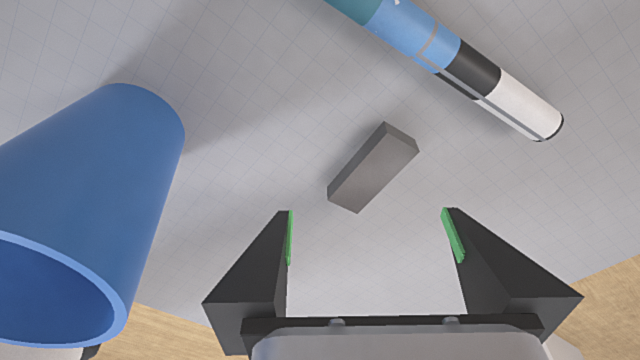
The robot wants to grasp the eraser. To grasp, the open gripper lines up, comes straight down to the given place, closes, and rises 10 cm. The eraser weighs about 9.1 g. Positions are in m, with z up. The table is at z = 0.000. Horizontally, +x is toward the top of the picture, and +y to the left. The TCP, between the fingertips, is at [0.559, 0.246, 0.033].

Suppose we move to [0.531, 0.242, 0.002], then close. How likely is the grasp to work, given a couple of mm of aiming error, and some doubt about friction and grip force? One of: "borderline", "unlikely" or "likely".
unlikely
